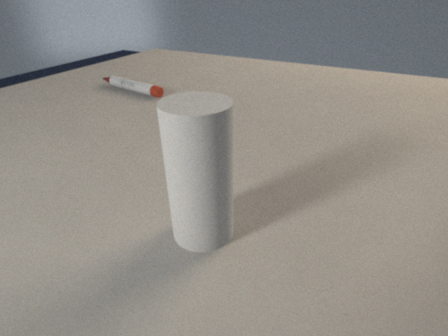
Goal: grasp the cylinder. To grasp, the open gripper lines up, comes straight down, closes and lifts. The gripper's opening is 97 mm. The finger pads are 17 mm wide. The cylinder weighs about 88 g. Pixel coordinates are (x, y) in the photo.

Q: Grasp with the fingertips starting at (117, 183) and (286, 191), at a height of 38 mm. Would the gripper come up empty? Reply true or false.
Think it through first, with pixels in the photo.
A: Way in: clear.
The fingers overlap it by 47 mm from their tips.
Width at the pads: 37 mm
Once gripped, the pads press on it head-on.
Weight: about 88 g
Center of mass: (199, 175), 6 mm horizontally from the middle of where it's gripped
The pads can hold that.
Answer: false
